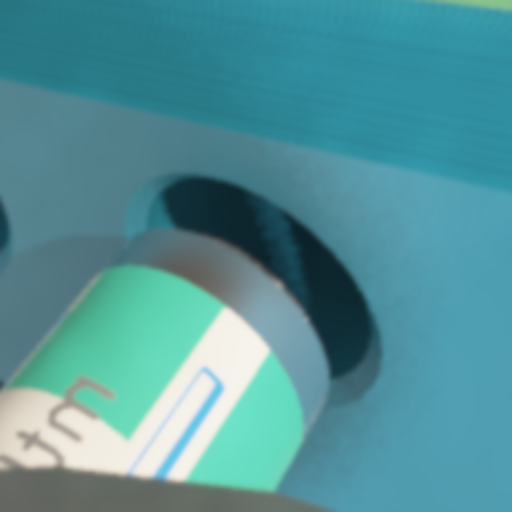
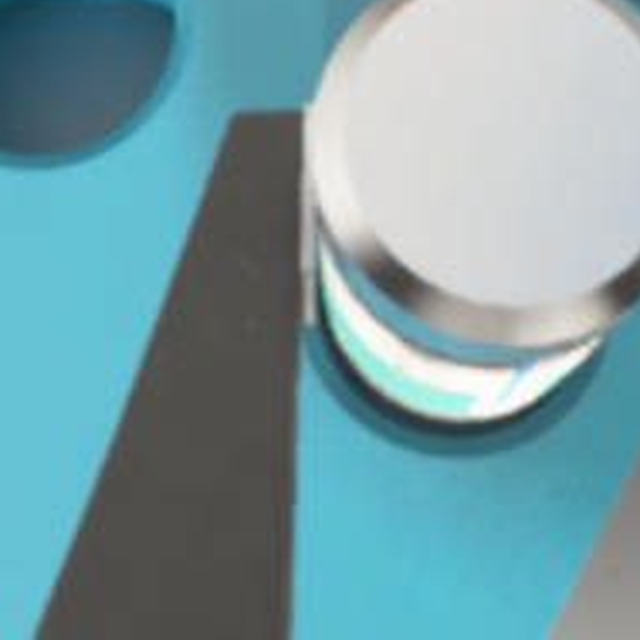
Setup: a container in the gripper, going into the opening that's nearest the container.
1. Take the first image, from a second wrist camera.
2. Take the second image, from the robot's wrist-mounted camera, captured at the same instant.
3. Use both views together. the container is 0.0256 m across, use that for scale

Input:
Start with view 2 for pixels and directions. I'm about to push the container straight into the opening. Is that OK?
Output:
Yes. It's lined up and straight, so slide it straight in.
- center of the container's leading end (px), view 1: [225, 314]
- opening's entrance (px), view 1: [243, 291]
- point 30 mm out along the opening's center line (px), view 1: [92, 505]
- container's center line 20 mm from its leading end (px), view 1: [126, 453]
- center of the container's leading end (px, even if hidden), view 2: [457, 279]
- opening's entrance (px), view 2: [453, 286]
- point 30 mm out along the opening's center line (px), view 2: [475, 222]
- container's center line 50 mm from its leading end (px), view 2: [504, 147]
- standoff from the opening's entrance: 4 mm
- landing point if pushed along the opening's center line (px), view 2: [455, 286]
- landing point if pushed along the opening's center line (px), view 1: [242, 290]
